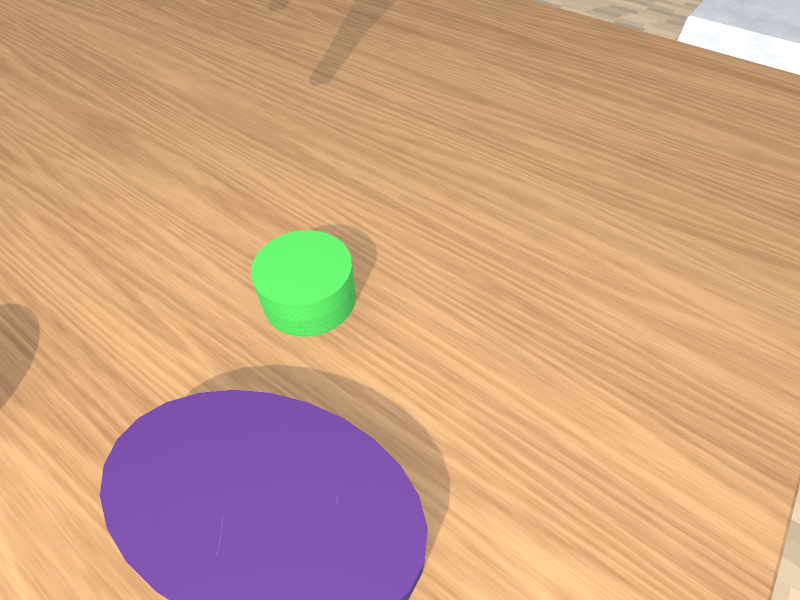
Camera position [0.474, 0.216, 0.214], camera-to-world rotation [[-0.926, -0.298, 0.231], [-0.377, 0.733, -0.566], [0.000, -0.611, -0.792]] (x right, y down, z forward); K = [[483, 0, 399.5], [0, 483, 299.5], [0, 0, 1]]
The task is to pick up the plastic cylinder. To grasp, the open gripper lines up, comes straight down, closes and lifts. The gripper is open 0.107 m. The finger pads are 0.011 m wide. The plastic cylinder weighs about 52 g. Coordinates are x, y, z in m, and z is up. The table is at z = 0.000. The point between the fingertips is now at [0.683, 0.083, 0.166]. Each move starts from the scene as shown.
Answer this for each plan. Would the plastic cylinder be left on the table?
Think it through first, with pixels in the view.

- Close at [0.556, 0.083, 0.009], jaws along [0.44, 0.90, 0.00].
Open fingertips: [265, 364] and [425, 256]
Their height above the table: 0.009 m
Way in: clear.
The fingers overlap it by 0.018 m from their tips.
They only catch its edge, so the first finger pushes it aside.
Answer: Yes

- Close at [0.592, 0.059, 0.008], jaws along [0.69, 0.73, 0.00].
Open fingertips: [220, 287] and [397, 230]
Their height above the table: 0.008 m
Way in: clear.
The fingers overlap it by 0.020 m from their tips.
They only catch its edge, so the first finger pushes it aside.
Answer: Yes
